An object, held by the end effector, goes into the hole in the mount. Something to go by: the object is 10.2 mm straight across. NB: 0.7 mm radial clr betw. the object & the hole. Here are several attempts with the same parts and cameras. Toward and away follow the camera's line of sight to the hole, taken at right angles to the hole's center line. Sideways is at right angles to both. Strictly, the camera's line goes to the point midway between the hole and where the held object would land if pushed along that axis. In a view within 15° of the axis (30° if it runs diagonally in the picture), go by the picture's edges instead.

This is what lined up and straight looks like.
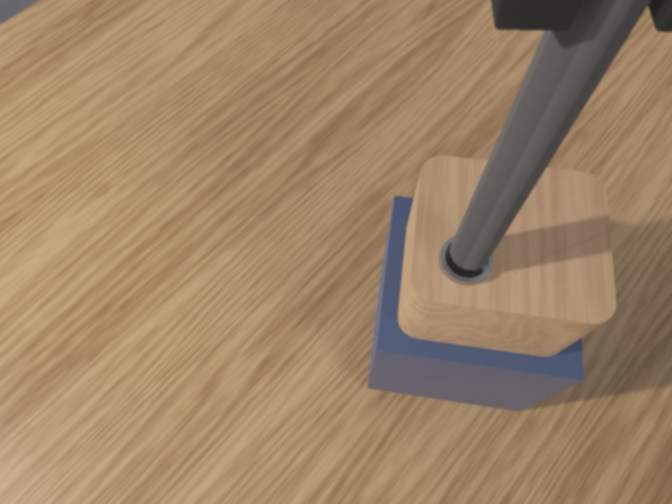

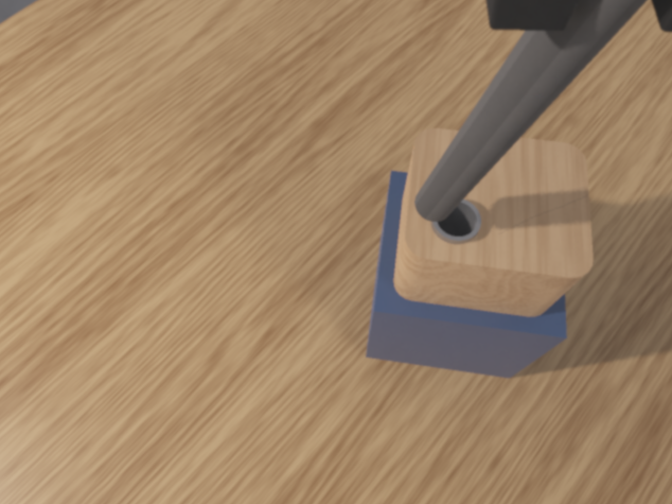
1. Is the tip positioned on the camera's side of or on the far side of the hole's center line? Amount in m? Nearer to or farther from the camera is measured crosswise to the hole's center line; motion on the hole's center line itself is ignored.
0.0047 m to the camera's side
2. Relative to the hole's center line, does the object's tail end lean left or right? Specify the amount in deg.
8.9° right
